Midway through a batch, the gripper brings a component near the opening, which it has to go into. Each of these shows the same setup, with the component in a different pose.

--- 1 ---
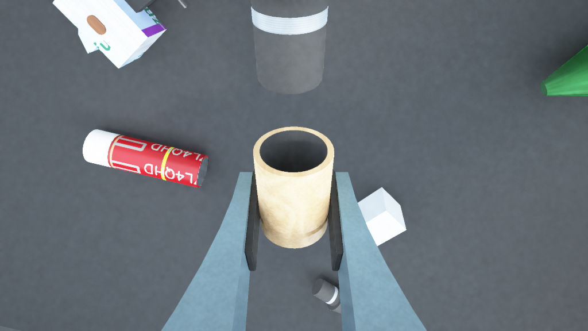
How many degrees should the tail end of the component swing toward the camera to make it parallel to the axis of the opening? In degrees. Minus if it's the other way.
-3
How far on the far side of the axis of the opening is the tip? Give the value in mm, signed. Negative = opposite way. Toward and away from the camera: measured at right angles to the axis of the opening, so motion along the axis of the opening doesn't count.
+5
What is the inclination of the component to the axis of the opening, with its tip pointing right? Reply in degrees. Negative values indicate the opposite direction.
0
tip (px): (290, 77)

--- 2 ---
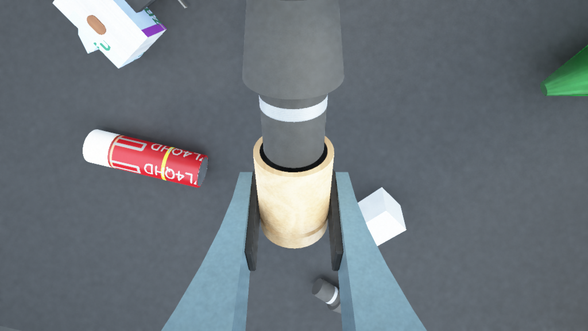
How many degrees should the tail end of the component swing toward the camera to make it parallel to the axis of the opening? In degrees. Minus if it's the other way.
0
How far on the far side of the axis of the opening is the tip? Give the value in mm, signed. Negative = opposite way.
0
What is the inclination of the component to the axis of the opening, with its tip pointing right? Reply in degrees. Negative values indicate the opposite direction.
0
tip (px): (293, 149)

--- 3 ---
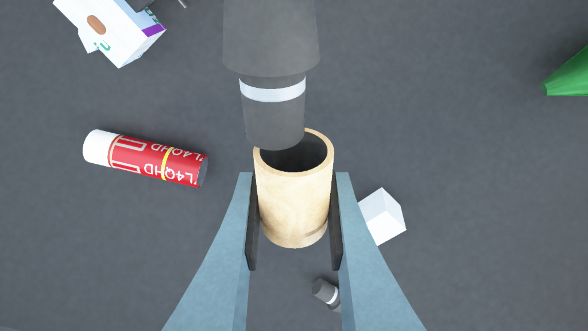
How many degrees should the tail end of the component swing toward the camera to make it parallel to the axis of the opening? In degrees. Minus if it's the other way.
+3
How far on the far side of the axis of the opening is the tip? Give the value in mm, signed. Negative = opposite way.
+4
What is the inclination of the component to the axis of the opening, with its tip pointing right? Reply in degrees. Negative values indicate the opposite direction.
0
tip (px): (275, 134)

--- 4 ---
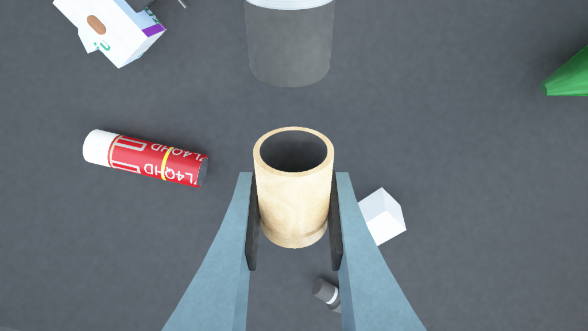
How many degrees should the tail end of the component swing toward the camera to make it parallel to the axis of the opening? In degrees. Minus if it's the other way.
-3
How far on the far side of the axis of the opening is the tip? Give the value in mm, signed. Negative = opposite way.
-5
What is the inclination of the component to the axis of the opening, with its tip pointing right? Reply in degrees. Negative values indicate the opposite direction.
0
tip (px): (289, 67)

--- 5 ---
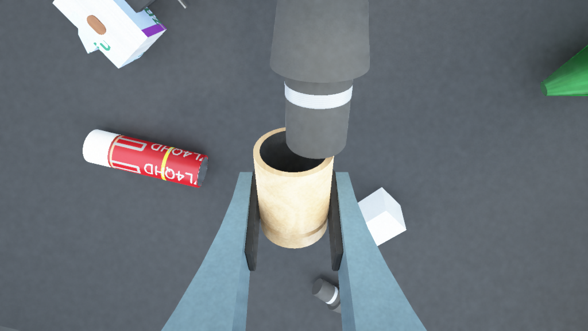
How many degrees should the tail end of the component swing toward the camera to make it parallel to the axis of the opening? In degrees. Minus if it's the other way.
+5
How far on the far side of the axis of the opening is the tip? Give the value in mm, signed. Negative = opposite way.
+1
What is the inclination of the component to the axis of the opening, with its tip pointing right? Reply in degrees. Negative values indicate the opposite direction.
0
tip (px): (315, 142)

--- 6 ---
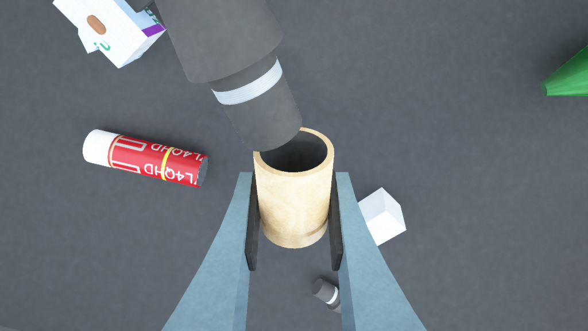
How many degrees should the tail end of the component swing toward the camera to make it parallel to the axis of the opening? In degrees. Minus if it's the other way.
+2
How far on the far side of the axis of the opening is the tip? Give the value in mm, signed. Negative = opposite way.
0
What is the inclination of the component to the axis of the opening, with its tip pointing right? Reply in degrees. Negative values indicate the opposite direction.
+20
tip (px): (273, 131)
